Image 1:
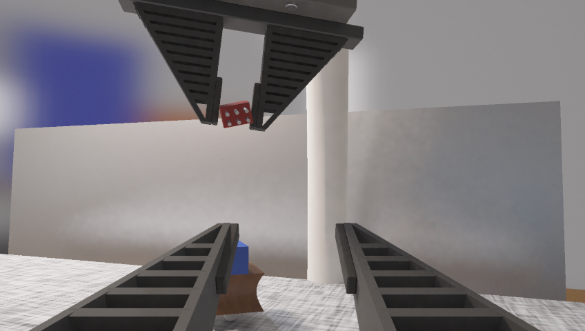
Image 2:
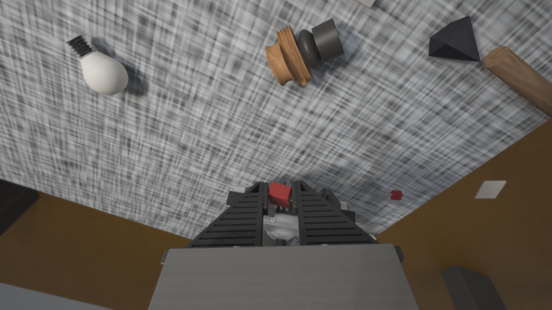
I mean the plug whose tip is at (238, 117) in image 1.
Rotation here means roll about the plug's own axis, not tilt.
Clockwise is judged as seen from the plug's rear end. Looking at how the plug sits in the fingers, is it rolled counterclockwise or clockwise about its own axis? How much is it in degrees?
clockwise, 18.2°
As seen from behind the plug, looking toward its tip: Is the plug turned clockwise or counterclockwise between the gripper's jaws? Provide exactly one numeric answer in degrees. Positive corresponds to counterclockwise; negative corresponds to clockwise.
-18.2
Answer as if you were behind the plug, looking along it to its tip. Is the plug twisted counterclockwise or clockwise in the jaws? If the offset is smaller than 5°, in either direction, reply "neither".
clockwise
